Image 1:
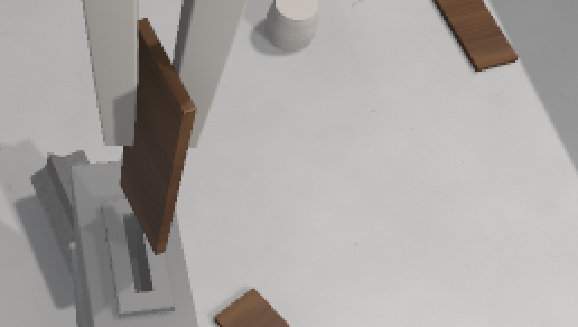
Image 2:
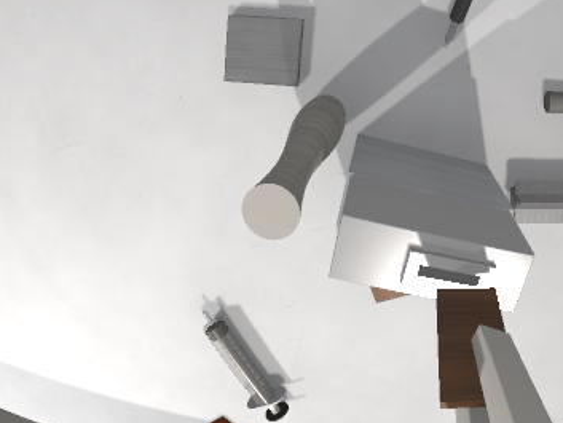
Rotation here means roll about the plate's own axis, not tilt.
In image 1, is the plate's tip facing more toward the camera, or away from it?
Away

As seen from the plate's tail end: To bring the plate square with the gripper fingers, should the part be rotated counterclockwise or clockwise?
Clockwise

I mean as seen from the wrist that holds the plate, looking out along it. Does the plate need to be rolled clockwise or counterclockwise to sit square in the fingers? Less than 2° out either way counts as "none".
Clockwise
